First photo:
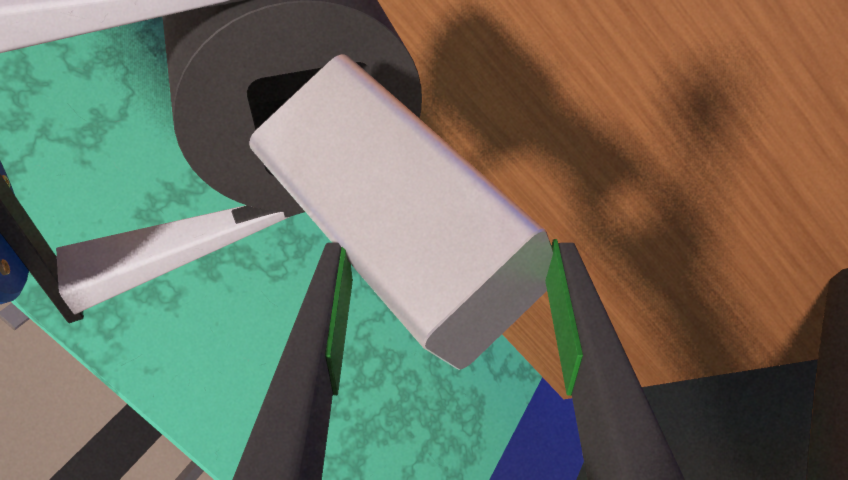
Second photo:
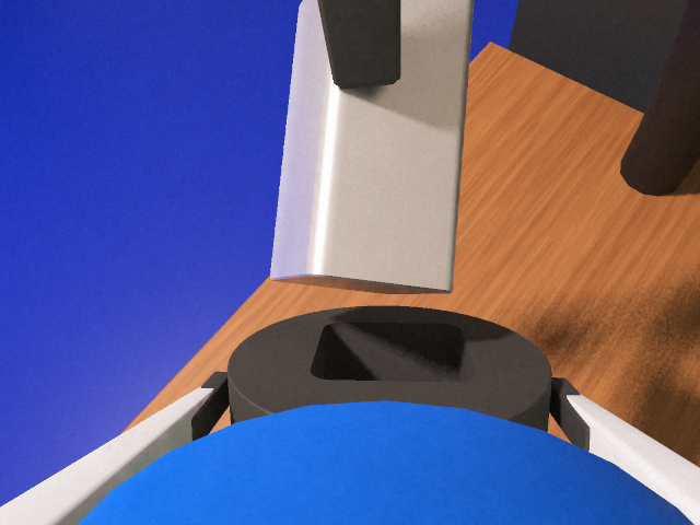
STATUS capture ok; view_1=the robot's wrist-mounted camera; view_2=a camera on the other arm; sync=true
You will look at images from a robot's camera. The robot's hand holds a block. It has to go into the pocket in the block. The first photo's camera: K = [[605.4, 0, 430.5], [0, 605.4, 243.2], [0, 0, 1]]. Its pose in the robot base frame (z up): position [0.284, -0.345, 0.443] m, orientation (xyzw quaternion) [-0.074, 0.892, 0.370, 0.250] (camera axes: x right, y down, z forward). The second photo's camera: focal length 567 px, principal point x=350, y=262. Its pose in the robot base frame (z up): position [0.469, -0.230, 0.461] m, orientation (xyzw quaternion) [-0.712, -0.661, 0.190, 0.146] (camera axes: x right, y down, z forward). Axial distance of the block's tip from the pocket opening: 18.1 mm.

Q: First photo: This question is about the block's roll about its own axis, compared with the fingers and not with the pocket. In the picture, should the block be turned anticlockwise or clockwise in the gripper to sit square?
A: clockwise

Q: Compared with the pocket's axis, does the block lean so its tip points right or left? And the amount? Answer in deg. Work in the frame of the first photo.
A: 19° left

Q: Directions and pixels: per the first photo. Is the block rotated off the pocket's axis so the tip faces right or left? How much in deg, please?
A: 19° left

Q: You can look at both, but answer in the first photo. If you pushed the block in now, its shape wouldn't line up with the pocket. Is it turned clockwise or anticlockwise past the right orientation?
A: It's turned anticlockwise past it.

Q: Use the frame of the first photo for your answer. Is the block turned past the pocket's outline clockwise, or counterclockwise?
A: counterclockwise

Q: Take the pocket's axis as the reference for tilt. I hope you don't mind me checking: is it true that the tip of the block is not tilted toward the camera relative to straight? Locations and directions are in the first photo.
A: No

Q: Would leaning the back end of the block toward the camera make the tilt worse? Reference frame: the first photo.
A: No

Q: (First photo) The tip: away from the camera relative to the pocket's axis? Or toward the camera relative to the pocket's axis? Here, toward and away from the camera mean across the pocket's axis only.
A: toward

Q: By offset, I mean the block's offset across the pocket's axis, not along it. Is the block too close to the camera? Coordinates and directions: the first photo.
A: Yes.

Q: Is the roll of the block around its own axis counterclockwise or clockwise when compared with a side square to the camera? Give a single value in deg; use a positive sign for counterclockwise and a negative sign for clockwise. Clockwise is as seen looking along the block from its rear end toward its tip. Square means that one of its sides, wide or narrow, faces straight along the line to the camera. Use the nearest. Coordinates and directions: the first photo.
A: -2

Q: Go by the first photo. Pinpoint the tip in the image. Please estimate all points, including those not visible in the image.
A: x=324, y=129

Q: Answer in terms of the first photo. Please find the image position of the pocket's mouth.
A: x=316, y=122

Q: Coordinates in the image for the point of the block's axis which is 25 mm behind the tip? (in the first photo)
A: x=368, y=174

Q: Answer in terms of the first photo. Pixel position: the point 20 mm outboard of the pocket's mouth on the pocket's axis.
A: x=329, y=157

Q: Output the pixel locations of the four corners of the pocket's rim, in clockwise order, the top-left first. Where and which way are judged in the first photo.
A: x=243, y=80, x=371, y=59, x=377, y=157, x=267, y=180

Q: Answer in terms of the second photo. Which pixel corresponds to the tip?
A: x=356, y=286

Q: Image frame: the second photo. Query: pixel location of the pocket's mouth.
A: x=392, y=348

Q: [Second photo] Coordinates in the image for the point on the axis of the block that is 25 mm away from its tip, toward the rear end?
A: x=364, y=198

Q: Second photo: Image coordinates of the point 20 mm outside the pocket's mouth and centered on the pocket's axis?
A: x=392, y=280

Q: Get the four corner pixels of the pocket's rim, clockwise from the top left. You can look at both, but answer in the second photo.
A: x=325, y=322, x=458, y=323, x=480, y=382, x=306, y=379

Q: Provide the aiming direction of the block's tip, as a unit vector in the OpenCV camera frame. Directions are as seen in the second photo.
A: [-0.09, 0.99, -0.10]

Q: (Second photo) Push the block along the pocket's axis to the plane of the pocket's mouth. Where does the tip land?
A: x=356, y=347

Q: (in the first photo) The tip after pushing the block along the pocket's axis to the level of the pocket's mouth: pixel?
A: x=312, y=98
